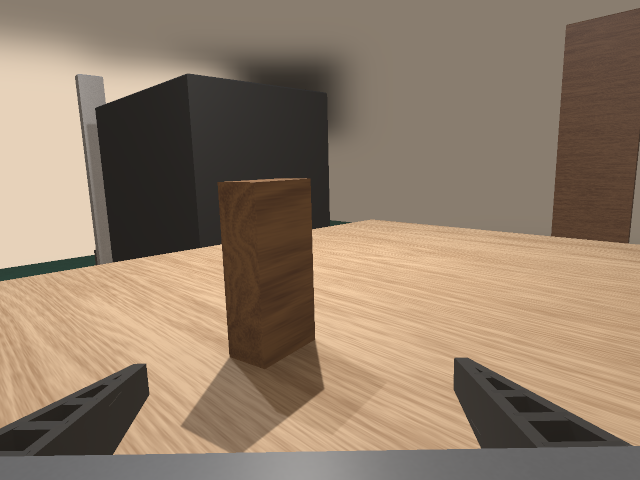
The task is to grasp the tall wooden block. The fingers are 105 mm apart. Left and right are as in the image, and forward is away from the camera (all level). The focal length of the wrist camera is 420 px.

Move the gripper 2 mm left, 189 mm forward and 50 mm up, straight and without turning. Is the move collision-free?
No
